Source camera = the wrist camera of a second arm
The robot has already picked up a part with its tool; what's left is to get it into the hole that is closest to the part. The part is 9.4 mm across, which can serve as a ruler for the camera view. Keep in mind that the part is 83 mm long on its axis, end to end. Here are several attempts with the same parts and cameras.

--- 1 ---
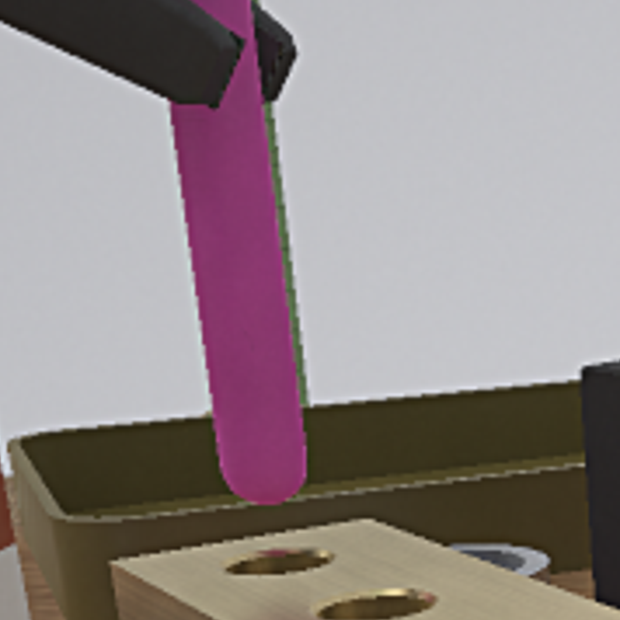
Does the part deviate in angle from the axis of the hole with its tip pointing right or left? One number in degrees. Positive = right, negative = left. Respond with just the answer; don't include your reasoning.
0

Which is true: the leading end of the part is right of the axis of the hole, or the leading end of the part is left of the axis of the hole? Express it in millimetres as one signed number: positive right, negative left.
0.0

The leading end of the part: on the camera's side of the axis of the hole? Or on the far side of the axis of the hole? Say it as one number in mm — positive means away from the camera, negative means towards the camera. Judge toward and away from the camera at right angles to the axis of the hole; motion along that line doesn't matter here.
0.0

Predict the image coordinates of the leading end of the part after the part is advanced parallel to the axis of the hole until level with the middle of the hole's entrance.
(277, 561)

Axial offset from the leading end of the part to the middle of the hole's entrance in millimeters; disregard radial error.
6.6 mm

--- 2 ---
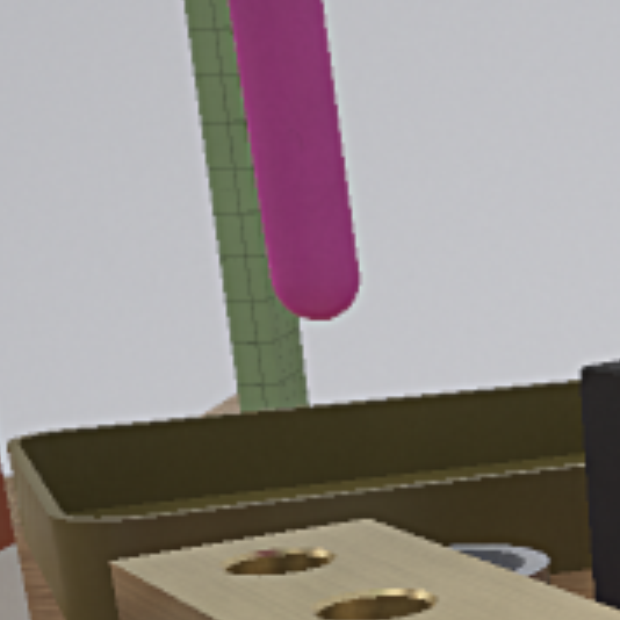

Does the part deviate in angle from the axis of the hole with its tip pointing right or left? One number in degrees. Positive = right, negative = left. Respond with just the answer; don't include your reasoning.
1

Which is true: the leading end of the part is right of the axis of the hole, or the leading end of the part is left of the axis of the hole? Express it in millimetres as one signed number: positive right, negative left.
8.1

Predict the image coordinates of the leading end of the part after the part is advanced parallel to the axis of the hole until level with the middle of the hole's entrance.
(349, 555)

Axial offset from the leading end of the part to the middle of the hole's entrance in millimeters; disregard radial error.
26.3 mm

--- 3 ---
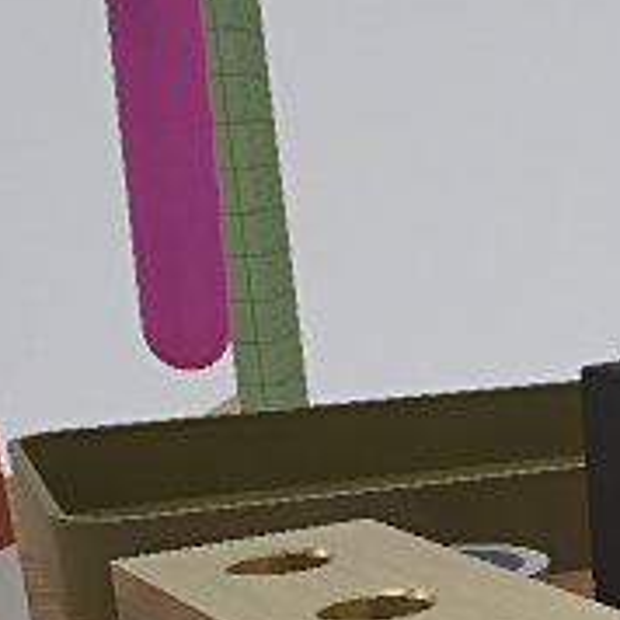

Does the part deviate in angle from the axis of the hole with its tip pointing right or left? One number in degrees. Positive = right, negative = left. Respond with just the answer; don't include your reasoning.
-3

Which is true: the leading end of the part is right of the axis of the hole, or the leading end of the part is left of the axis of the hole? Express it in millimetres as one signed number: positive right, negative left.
-6.4

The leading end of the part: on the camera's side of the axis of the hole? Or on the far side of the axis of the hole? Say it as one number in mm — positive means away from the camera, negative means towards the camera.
4.0

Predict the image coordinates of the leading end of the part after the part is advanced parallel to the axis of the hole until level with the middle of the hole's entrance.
(218, 558)

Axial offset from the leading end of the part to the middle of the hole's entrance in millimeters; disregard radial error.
21.3 mm

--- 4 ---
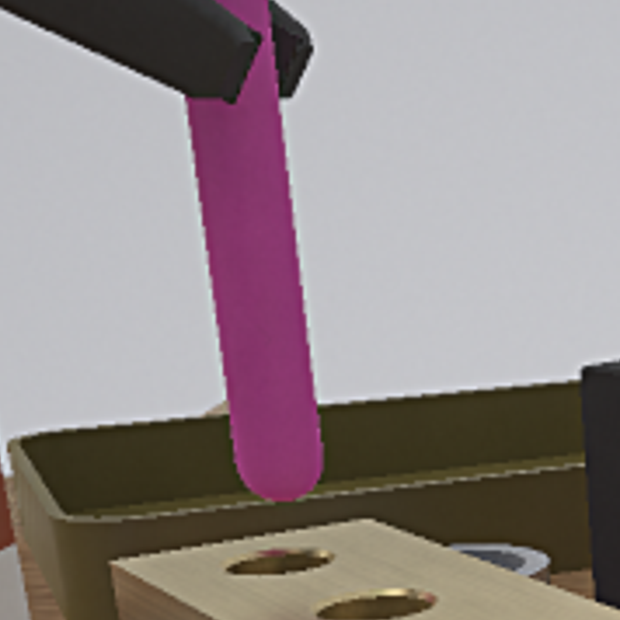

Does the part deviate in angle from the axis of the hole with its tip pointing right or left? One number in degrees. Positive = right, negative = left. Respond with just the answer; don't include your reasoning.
0

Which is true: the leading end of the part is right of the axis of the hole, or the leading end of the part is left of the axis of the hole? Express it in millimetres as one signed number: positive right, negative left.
1.7

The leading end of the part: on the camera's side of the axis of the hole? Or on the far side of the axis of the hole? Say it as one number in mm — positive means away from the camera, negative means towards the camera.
-0.7

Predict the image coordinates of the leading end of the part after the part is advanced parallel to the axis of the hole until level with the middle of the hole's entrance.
(293, 561)

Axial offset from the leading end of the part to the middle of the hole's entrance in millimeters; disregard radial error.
7.0 mm

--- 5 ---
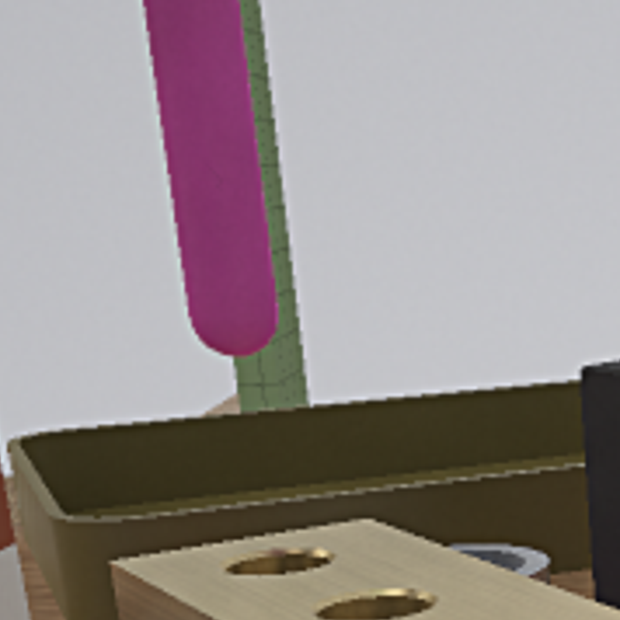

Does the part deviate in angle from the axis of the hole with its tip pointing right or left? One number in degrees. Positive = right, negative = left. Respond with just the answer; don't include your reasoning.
0

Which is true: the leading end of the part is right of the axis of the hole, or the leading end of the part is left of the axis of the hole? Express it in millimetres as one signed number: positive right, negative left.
-1.1

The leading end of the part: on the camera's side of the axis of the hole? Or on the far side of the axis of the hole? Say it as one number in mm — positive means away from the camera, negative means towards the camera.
0.5

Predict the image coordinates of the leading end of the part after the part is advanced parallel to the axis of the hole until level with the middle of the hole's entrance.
(267, 561)

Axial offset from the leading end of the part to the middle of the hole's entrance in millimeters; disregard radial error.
22.9 mm
